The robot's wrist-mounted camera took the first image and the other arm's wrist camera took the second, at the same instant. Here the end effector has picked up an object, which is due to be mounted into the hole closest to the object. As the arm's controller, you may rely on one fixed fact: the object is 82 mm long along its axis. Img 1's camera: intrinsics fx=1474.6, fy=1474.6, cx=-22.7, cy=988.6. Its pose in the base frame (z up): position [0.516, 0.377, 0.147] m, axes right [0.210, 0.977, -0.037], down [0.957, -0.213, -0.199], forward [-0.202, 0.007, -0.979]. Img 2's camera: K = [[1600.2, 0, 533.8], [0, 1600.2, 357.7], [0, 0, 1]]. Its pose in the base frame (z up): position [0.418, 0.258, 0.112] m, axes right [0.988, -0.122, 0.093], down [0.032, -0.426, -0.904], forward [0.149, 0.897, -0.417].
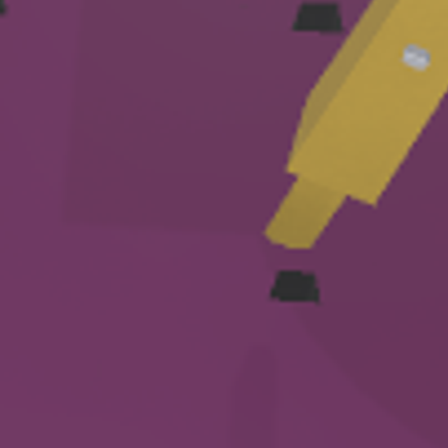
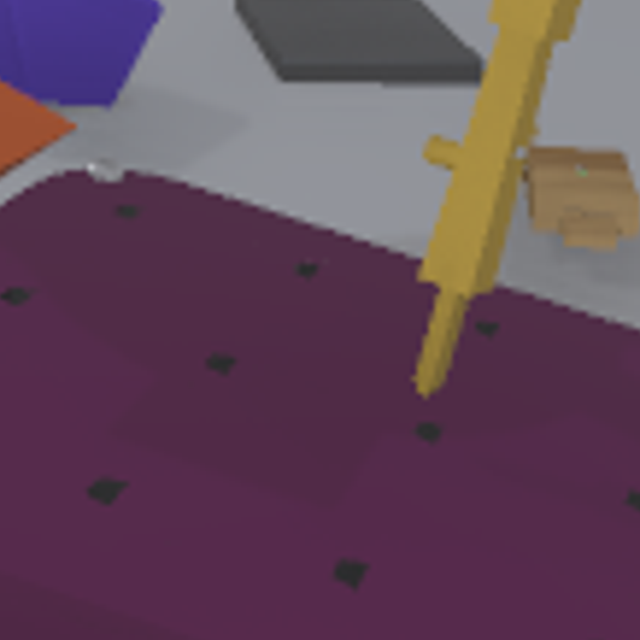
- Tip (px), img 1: [284, 238]
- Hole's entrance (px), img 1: [295, 286]
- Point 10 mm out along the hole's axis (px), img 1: [314, 226]
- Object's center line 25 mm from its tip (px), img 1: [404, 53]
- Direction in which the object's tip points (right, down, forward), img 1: [-0.14, 0.02, 0.99]
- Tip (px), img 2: [425, 392]
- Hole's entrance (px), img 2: [428, 431]
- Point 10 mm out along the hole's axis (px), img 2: [448, 355]
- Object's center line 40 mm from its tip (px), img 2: [526, 41]
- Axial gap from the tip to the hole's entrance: 5.7 mm
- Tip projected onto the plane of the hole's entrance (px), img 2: [413, 435]
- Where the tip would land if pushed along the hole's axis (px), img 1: [274, 271]

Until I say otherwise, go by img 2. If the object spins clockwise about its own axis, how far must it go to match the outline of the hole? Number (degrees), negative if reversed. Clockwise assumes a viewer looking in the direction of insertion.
-12

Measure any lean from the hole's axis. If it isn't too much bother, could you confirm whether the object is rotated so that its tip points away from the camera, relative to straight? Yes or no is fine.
No

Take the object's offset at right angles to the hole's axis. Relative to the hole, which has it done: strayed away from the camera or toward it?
toward

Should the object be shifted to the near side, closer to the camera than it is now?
No

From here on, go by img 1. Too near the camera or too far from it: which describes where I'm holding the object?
Too far from it.

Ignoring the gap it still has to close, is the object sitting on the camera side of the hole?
No

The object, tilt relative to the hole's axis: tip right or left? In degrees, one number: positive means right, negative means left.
-11

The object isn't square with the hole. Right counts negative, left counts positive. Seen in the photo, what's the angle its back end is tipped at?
-11°
